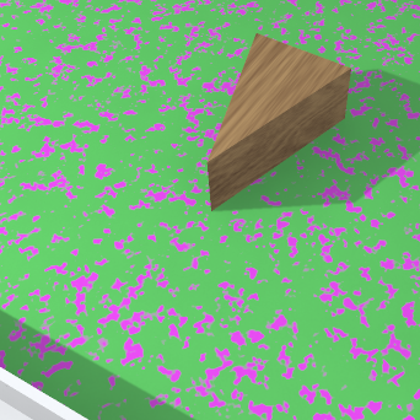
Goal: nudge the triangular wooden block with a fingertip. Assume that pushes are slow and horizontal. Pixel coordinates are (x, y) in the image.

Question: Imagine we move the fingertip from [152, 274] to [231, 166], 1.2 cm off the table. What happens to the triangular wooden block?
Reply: It slides along with almost no turn.
